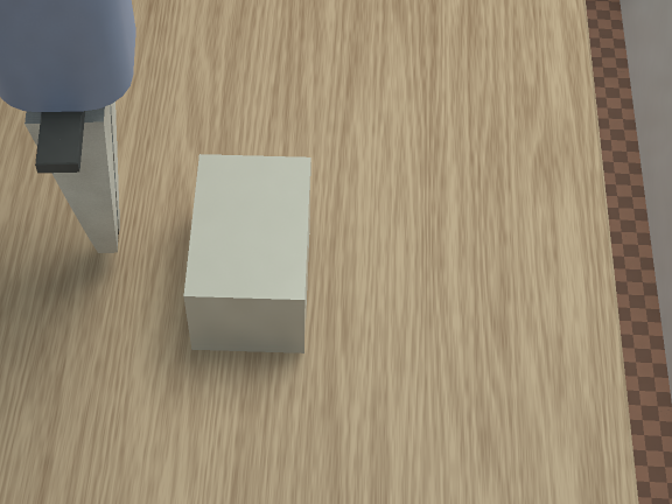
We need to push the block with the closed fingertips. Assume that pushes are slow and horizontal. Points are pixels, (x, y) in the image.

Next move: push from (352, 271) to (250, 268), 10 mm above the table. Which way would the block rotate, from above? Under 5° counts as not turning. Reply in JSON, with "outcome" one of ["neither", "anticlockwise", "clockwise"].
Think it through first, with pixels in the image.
In the image, it goes mostly left.
The center of mass is at (251, 253). Projected to the push's height, it's at (252, 268).
The push's line passes through the center of mass.
Pushing left, through the center of mass, slides it with almost no turn.
Answer: {"outcome": "neither"}
